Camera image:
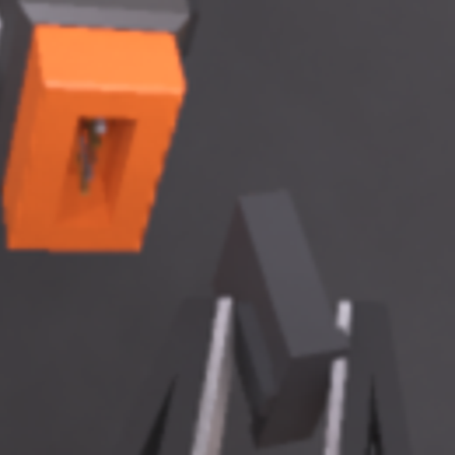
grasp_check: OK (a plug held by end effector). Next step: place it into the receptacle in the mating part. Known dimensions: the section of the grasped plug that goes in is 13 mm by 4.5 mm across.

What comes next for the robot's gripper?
Tilt the plug's back end 4° left and 8° to the near side, pivoting on its leading end. Twist it 4° clockwise, as seen from its back end. Shift the plug 11.9 mm left and 3.3 mm to the near side. Then push it straight in.
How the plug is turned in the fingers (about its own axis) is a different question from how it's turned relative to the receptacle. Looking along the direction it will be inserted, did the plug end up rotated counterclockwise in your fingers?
No
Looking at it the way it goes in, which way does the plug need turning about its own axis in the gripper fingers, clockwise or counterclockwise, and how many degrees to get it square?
16° counterclockwise
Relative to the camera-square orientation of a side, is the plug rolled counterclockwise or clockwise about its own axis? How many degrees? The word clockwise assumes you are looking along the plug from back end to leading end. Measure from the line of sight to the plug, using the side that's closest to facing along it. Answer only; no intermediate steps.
Clockwise, 21°
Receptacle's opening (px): (94, 173)
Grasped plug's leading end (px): (248, 236)
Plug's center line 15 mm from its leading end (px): (296, 384)
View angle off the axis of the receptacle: 46°
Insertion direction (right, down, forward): [-0.26, -0.65, 0.71]
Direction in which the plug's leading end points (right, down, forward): [-0.33, -0.74, 0.59]
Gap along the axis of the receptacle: 8.2 mm
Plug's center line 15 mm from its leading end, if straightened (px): (282, 373)
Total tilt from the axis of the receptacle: 9°
